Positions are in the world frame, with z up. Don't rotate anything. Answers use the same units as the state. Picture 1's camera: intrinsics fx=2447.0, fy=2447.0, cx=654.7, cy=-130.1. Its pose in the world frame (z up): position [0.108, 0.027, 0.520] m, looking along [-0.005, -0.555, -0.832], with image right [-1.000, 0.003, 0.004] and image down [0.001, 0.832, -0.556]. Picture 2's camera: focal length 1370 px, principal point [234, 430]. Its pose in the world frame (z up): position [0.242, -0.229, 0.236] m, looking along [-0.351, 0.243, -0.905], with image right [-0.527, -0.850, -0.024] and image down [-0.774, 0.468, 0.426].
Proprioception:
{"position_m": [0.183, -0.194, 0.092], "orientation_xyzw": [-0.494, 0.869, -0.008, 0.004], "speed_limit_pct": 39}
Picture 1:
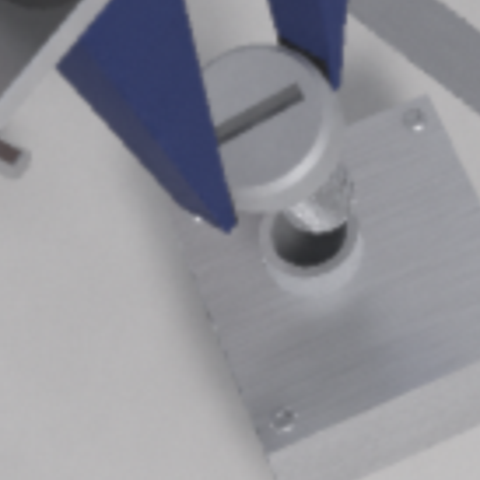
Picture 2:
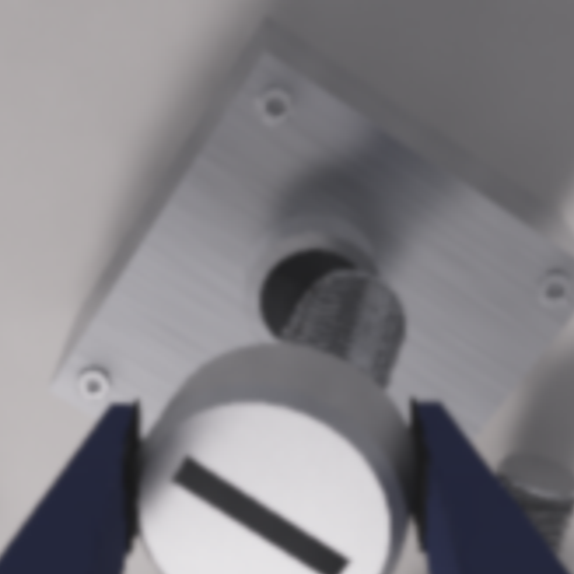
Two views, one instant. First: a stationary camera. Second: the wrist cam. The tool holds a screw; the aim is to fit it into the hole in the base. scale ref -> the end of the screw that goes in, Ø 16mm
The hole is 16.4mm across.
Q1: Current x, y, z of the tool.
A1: [0.183, -0.194, 0.092]

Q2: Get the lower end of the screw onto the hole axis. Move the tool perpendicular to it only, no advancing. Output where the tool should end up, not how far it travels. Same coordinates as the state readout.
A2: [0.186, -0.189, 0.092]
